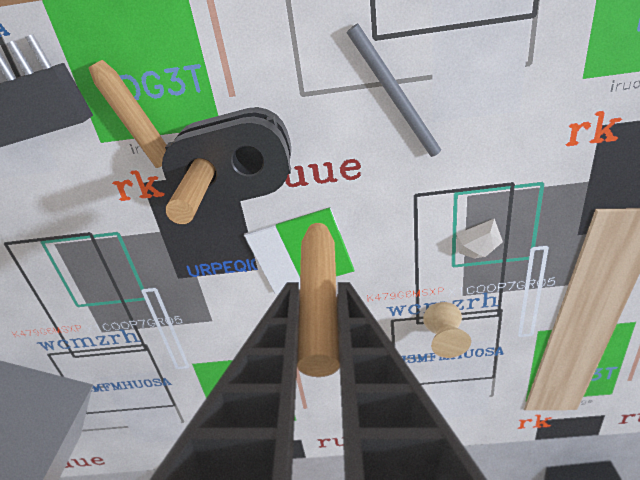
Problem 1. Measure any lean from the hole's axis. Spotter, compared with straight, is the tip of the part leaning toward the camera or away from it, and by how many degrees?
Toward the camera, 10°

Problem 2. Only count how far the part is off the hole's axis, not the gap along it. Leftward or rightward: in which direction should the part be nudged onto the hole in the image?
Leftward

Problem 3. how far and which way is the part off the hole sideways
27.0 mm right

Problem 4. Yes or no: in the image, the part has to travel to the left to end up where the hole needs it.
Yes

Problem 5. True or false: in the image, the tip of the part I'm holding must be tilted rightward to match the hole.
True
